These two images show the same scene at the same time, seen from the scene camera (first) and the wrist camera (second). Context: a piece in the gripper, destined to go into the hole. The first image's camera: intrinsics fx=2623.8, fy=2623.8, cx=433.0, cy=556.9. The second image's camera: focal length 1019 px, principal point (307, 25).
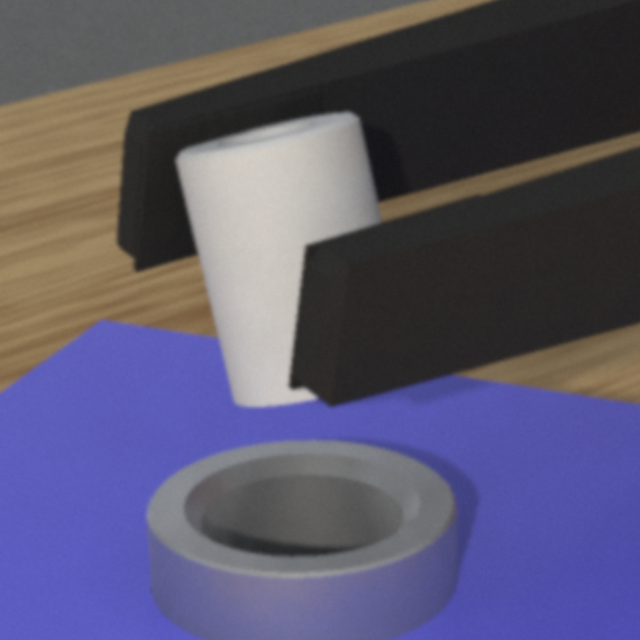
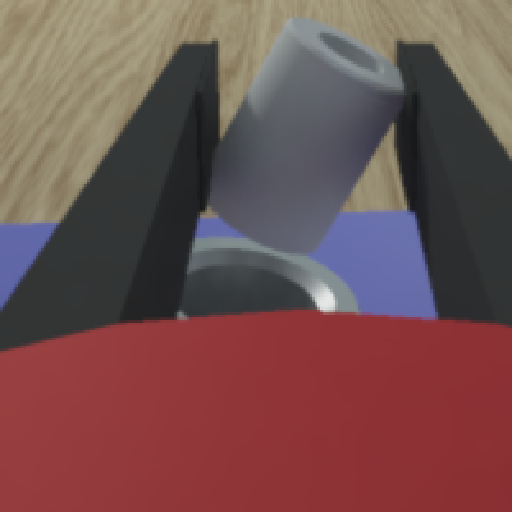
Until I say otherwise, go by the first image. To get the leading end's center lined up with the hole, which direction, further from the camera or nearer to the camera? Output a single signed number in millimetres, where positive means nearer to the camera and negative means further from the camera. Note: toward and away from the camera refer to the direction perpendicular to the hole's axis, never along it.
0.6
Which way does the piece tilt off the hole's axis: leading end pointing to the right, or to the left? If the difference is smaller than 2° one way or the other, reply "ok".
right
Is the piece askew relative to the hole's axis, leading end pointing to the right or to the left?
right
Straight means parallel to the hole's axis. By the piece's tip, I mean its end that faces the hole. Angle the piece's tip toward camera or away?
away
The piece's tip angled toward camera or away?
toward
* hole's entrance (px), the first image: (301, 503)
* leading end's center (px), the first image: (323, 380)
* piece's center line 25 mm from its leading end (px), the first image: (272, 159)
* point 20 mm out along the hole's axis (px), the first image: (296, 340)
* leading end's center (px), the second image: (259, 211)
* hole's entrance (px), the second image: (250, 292)
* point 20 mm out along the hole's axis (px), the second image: (275, 174)
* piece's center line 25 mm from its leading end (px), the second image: (341, 69)
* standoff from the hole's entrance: 14.8 mm
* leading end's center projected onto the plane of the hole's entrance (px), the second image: (241, 299)
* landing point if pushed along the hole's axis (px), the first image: (326, 500)
